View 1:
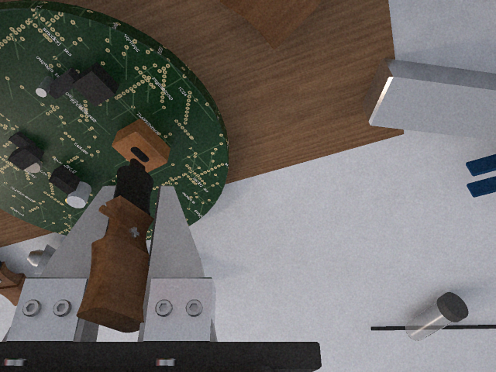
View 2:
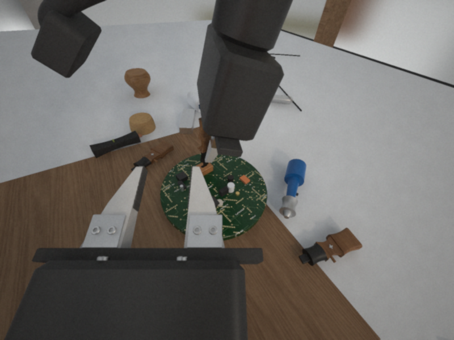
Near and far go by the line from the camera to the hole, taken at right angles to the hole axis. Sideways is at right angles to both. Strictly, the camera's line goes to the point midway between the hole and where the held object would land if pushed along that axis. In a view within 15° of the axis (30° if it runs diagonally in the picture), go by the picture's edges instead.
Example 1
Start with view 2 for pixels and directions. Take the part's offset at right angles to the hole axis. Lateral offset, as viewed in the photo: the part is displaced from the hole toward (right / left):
Right
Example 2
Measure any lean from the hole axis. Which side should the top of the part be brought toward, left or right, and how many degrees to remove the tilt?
Left, 5°
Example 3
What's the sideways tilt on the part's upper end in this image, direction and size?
Right, 5°
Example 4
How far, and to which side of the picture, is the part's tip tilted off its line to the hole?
5° to the left
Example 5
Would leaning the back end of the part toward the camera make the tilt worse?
No
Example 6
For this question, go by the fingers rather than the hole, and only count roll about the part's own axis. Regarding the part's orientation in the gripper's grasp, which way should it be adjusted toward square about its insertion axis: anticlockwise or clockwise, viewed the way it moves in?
Clockwise
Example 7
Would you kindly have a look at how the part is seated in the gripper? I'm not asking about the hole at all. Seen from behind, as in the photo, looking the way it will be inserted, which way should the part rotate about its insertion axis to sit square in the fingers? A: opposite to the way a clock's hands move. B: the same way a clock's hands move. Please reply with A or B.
B
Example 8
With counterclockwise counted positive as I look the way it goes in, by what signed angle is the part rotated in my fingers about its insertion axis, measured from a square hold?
30°
